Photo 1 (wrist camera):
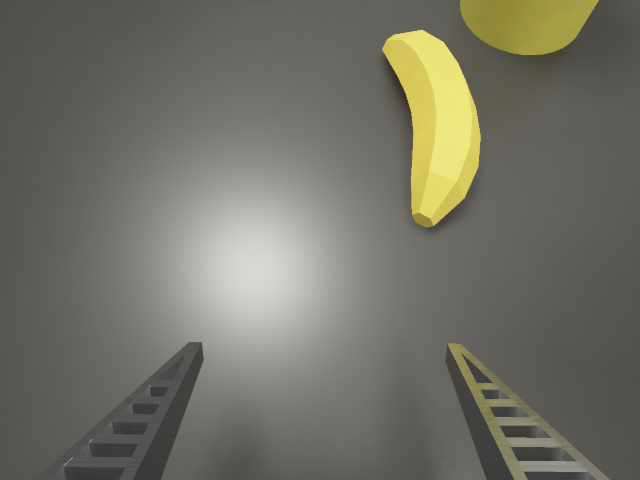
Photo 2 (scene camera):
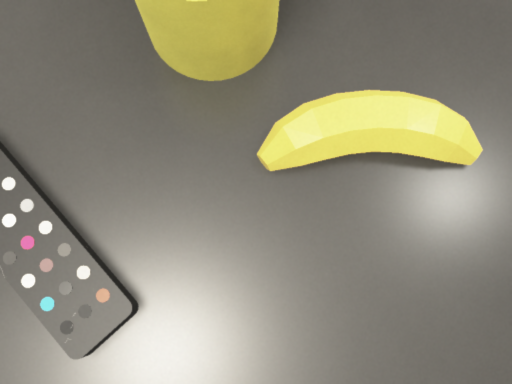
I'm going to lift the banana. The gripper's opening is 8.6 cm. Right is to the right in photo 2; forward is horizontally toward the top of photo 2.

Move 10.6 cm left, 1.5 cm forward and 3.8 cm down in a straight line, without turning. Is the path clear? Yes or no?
No
